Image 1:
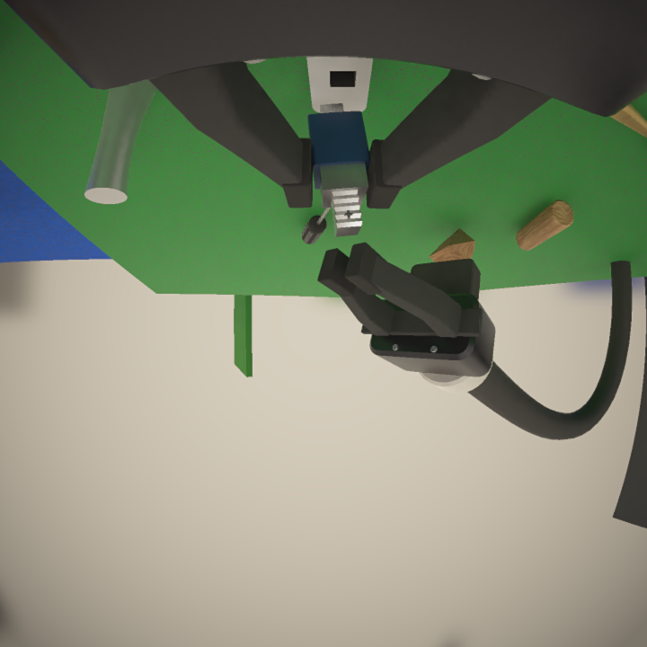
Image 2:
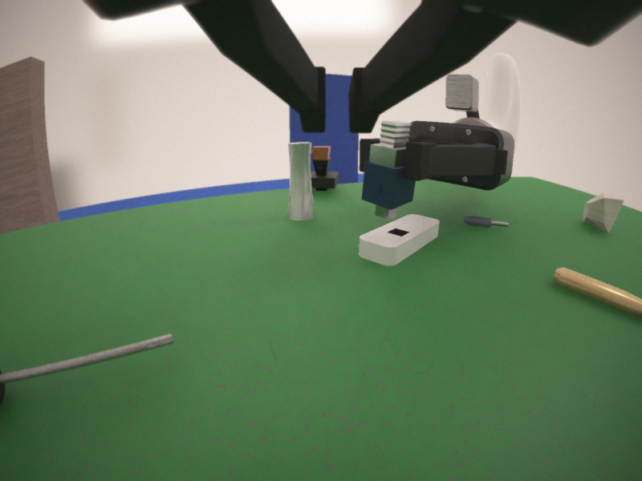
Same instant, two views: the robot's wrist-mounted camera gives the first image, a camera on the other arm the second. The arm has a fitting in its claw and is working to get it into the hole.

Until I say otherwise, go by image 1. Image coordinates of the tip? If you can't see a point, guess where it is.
[330, 109]
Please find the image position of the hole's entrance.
[342, 79]
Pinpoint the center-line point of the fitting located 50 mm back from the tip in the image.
[345, 207]
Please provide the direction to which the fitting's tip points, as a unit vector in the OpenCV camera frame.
[-0.11, -0.99, -0.04]
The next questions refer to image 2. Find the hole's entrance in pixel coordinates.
[398, 232]
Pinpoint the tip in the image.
[385, 215]
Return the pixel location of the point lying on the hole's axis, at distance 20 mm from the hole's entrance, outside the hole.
[400, 203]
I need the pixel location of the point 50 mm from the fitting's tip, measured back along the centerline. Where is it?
[394, 138]
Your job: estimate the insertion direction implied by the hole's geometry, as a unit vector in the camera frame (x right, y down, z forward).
[0.01, 0.93, 0.37]
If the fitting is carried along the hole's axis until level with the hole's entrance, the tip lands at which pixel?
[384, 233]
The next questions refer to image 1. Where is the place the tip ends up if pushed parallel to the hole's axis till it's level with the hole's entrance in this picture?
[330, 90]
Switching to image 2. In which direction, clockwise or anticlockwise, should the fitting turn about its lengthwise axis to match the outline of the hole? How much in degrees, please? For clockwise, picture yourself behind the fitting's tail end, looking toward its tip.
anticlockwise, 2 deg
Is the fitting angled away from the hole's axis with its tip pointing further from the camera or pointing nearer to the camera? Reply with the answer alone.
further
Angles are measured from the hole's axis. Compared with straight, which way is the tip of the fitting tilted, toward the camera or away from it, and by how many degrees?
Away from the camera, 5°
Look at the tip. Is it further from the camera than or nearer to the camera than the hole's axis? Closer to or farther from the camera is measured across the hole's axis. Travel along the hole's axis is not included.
nearer
